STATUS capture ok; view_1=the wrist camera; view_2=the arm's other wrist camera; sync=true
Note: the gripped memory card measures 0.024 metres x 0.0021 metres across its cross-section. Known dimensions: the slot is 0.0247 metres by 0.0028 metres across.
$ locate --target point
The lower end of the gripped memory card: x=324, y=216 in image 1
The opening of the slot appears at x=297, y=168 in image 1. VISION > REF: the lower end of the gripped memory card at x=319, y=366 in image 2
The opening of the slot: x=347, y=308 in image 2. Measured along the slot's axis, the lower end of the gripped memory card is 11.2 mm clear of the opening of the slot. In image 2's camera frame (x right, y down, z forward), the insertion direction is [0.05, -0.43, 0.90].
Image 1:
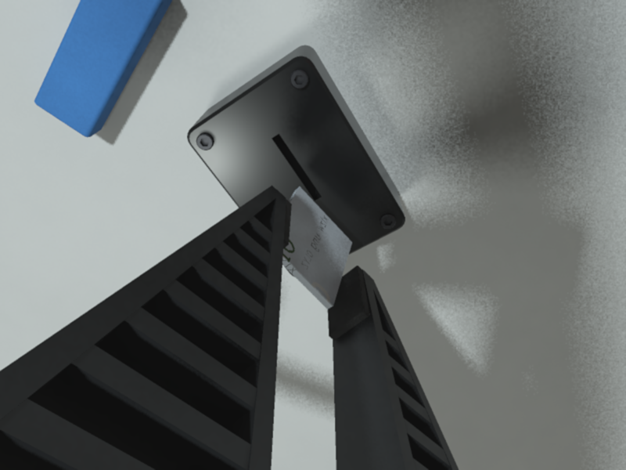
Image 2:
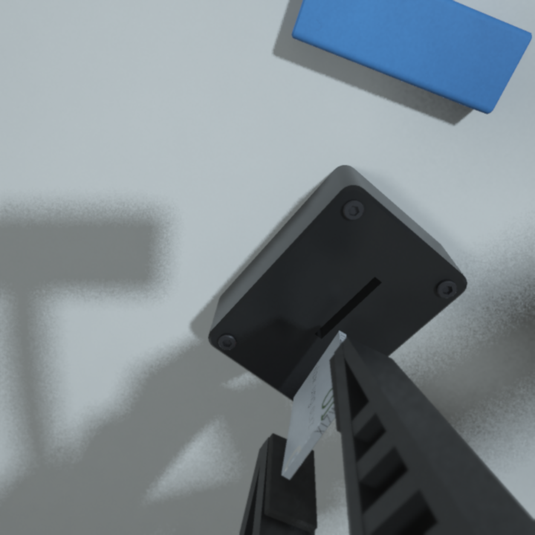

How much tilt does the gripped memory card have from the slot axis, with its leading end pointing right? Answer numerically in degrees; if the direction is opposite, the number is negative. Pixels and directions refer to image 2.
+3
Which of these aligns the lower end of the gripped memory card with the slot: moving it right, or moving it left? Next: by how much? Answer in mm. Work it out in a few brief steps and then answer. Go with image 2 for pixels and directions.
Leading end at x=319, y=366, slot at x=347, y=308
Gap along the axis ≈ 11.2 mm
Pushed straight in, it lands at x=317, y=343
Its miss has a component of 34.1 px left
Scale that way ≈ 3.49 px/mm
Offset = 34.1 / 3.49 = 9.8 mm
=> Right, 9.8 mm
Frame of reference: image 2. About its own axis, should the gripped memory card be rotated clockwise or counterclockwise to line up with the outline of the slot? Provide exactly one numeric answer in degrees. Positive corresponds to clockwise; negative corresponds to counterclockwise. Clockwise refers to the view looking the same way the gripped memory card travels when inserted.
+11
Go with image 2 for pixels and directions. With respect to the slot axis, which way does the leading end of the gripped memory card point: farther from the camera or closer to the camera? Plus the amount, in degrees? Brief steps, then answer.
Leading end at x=319, y=366
30 mm back along its center line: x=314, y=432
If it were straight, that would be at x=326, y=452
The difference has a component of 18.6 px closer to the camera
At about 3.5 px/mm, that's 18.6 / 3.5 = 5.3 mm
Its back end leans asin(5.3 / 30) = 10° that way, so its leading end points farther from the camera
=> Farther, 10°
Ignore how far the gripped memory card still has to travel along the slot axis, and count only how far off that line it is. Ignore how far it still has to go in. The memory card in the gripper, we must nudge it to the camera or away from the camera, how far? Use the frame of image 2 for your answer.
To the camera, 10.3 mm.
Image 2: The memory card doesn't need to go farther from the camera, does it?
No, it doesn't.
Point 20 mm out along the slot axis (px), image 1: x=292, y=194
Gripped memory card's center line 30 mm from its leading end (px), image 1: x=300, y=271
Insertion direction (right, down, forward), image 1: [0.04, -0.50, 0.87]
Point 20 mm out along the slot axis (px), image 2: x=355, y=350
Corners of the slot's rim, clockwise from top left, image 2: x=314, y=333, x=374, y=276, x=382, y=282, x=321, y=339
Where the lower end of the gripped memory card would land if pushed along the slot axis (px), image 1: x=324, y=201
